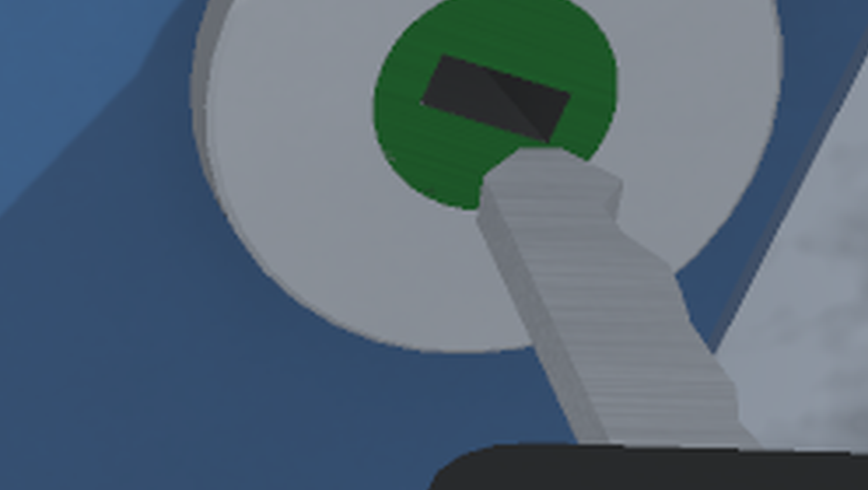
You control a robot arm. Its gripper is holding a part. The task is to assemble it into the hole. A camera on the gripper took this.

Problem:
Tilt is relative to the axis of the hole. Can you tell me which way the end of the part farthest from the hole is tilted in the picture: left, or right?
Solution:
Left
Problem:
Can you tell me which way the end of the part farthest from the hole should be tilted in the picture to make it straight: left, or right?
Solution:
Right
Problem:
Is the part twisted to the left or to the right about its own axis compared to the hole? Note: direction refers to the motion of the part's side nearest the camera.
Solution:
left
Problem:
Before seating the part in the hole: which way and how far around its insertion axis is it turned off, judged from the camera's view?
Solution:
counterclockwise 18°
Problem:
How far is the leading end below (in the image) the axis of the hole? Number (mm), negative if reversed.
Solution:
1.1
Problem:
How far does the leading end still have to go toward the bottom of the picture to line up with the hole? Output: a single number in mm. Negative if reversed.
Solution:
-1.1
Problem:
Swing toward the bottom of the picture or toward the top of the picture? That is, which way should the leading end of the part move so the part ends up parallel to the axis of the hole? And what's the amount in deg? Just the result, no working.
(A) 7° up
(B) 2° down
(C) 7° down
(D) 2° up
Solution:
C
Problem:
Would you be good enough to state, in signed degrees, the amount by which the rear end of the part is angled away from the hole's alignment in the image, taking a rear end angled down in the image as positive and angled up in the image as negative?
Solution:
+7°
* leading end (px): (537, 171)
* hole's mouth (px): (495, 98)
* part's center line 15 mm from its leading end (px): (616, 328)
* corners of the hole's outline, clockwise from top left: (442, 52), (571, 93), (548, 143), (418, 103)
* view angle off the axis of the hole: 29°
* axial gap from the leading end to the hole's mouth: 7.4 mm
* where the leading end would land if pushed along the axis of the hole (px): (492, 117)
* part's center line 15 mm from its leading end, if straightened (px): (640, 296)
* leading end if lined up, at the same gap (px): (540, 152)
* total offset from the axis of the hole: 1.1 mm
